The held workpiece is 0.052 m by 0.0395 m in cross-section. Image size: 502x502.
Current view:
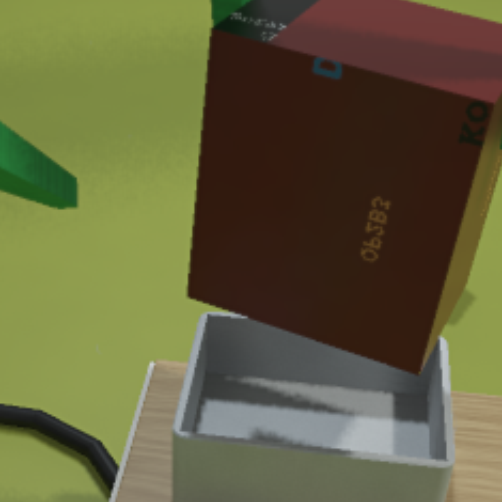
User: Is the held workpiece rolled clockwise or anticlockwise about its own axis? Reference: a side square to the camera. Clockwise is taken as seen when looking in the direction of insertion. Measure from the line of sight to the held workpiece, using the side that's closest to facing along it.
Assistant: clockwise

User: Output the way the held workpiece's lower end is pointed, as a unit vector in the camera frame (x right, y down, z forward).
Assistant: [-0.10, 0.75, 0.65]

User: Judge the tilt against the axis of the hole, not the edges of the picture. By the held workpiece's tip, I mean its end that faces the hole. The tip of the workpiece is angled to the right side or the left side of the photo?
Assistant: It is angled to the left side.

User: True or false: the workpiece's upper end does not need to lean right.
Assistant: true

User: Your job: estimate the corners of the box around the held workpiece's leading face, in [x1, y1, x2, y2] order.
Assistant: [186, 218, 466, 375]

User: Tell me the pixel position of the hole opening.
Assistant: [317, 381]

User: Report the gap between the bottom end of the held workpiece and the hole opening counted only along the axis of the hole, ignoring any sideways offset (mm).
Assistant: 23.4

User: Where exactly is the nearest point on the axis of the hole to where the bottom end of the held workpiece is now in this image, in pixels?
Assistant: [328, 297]

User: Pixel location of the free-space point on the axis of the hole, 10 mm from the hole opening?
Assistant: [322, 347]

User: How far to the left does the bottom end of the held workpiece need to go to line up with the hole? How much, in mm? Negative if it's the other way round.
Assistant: 0.4

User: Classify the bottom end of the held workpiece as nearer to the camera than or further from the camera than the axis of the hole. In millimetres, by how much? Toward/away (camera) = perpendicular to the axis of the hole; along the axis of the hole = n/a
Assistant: 2.9 mm further

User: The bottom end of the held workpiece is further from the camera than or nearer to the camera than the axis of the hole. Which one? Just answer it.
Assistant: further

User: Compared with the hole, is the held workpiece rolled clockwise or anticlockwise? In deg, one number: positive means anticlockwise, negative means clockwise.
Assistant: -17
